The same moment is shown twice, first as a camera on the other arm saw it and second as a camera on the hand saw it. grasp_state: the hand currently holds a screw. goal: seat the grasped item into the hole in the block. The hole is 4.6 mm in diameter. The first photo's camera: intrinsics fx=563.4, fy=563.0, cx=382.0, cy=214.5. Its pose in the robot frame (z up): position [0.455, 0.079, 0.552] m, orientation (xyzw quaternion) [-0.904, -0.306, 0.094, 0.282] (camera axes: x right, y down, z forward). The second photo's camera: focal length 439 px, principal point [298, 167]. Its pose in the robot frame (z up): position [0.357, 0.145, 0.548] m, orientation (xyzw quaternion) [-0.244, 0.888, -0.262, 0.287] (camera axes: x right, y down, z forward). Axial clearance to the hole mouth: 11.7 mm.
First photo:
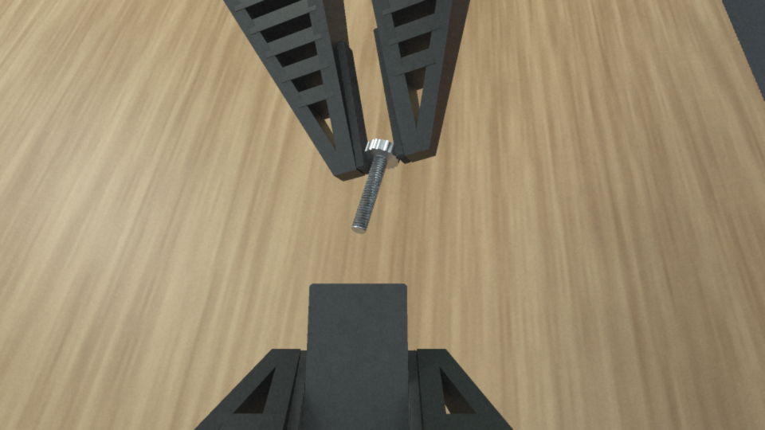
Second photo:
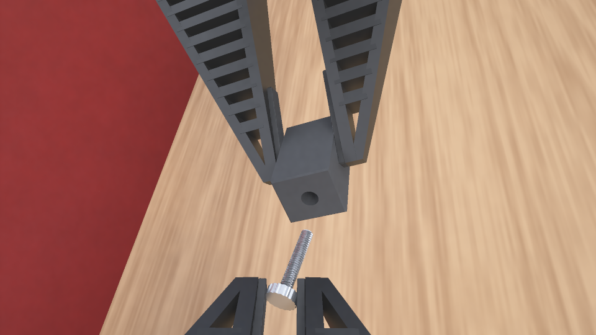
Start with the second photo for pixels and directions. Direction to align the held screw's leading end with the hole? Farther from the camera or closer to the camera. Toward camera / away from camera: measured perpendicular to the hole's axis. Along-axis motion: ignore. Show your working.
The second photo: tip at [307, 232], hole at [309, 198]
The first photo: tip at [358, 230], hole at [359, 291]
Let g be the gap along the axis, d the offset away from the second photo's camera, and s the offset to the right in the second photo
s ≈ 0.9 mm
In the second photo it looks 8.1 mm out along the axis: 0.63 g + 0.77 d = 8.1
In the first photo it looks 11.3 mm out along the axis: 0.98 g - 0.17 d - 0.1 s = 11.3
Solving: g = 11.8 mm, d = 0.9 mm
Answer: closer
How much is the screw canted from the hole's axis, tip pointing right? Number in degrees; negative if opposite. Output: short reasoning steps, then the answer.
Tip at [307, 232]
10 mm back along its center line: [293, 268]
If it were straight, that would be at [302, 264]
The difference has a component of 8.1 px left
At about 4.53 px/mm, that's 8.1 / 4.53 = 1.8 mm
Its tail end leans asin(1.8 / 10) = 10° that way, so its tip points right
Answer: 10
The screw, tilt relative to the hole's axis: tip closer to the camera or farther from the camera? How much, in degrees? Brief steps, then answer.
If it were straight, the screw would be seen about 44° from end-on
It's seen about 58° from end-on
Its tail end leans 58 - 44 = 14° farther from the camera, so its tip points closer to the camera
Answer: closer, 14°
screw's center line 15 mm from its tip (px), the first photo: [379, 163]
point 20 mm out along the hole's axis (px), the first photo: [360, 186]
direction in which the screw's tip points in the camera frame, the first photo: [-0.26, 0.87, -0.42]
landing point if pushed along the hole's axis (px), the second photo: [312, 201]
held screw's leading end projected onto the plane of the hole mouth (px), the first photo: [357, 293]
